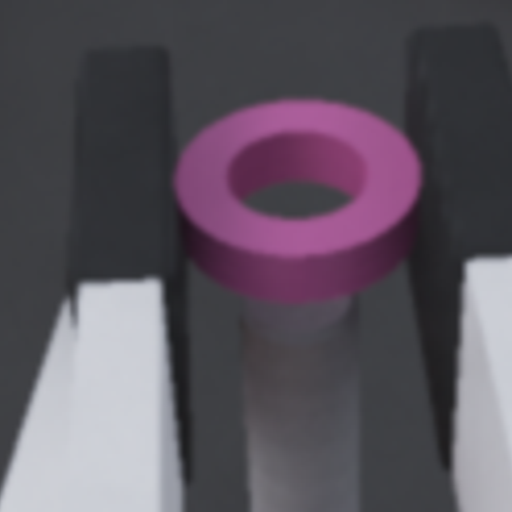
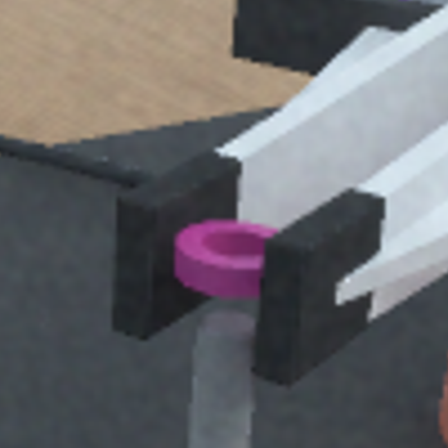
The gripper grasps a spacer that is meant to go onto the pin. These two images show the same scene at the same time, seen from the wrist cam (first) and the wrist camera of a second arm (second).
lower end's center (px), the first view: x=298, y=224
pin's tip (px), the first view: x=299, y=296
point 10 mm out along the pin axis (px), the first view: x=296, y=186
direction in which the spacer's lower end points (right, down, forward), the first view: [0.06, 0.73, 0.68]
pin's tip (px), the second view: x=229, y=322
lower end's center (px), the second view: x=233, y=274
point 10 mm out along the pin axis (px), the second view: x=235, y=253
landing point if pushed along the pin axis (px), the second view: x=229, y=321
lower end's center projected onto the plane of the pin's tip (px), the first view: x=300, y=298
